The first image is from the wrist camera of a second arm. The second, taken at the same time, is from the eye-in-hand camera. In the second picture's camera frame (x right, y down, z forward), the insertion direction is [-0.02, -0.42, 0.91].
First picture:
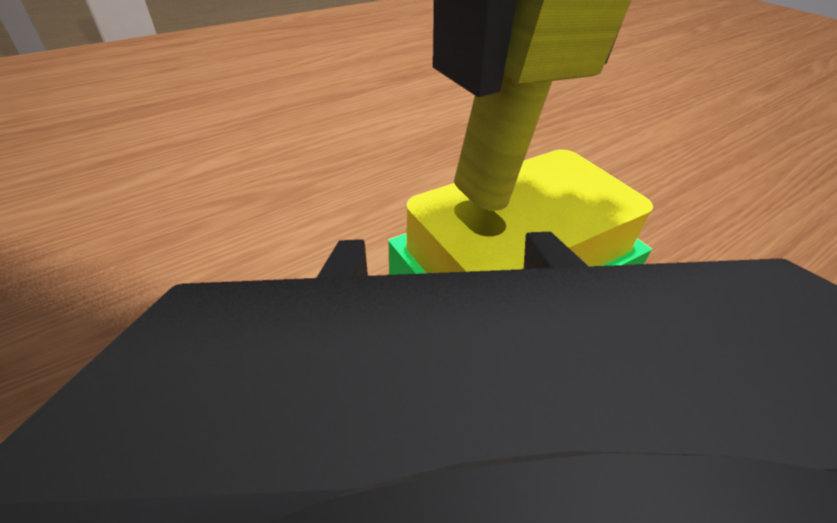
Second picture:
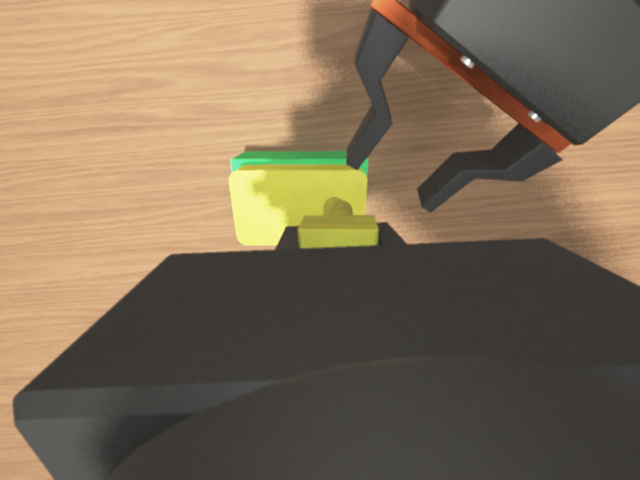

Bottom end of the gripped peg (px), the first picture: x=480, y=192
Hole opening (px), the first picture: x=479, y=217
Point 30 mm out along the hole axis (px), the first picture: x=493, y=135
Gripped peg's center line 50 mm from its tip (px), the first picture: x=533, y=15
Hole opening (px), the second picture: x=334, y=213
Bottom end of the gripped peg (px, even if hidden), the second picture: x=341, y=217
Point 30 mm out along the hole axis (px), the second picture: x=337, y=233
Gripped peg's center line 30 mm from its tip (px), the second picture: x=339, y=237
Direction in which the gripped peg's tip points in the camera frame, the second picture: [0.09, -0.38, 0.92]
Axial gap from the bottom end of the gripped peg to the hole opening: 12 mm
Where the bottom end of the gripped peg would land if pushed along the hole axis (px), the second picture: x=339, y=210
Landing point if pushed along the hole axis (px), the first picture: x=475, y=223
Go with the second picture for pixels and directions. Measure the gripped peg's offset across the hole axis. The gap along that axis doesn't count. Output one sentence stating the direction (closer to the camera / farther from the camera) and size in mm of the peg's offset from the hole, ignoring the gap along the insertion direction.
The peg is 1 mm closer to the camera.
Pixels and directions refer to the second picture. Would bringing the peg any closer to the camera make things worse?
Yes
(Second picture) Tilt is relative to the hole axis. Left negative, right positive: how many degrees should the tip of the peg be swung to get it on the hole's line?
-6°
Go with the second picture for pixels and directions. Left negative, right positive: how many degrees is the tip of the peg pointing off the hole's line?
6°
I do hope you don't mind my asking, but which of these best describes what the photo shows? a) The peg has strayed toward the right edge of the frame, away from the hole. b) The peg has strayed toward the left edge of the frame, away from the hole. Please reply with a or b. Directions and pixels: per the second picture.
a
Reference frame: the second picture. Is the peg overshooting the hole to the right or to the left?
right
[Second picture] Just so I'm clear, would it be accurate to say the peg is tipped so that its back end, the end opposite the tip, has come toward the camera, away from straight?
Yes
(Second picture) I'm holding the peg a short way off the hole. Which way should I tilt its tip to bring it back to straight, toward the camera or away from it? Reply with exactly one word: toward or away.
toward
